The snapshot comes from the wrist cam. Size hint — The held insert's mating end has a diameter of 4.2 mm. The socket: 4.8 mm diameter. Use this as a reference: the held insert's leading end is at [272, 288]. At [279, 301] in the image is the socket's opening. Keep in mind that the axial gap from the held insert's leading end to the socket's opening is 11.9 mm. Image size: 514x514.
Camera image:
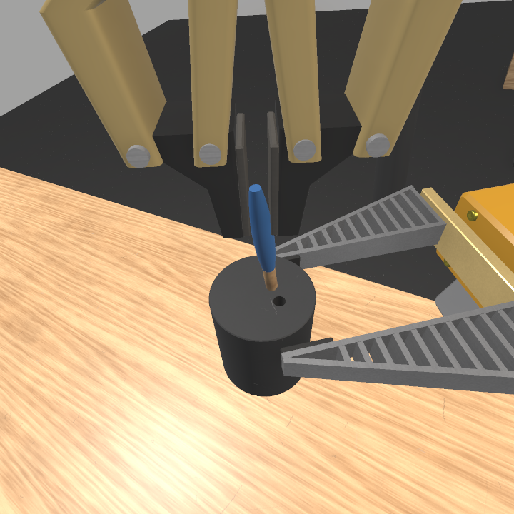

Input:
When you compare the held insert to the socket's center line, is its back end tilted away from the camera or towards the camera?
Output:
Towards
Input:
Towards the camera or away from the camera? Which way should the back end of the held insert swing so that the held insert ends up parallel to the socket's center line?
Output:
Away
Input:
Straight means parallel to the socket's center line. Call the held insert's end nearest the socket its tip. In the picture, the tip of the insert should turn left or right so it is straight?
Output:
left
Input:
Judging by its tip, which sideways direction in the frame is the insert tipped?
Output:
Right
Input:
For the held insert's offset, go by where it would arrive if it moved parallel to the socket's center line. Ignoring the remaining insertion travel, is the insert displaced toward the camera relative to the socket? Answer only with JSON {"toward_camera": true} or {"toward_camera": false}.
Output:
{"toward_camera": true}
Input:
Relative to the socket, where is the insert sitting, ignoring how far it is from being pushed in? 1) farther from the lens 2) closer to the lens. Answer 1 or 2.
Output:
2
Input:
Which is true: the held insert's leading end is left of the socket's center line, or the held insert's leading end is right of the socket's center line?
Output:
Left
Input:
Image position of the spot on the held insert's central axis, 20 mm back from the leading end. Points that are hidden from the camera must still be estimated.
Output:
[265, 251]
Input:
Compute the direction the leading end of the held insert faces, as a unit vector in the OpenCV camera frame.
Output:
[0.13, 0.64, 0.75]
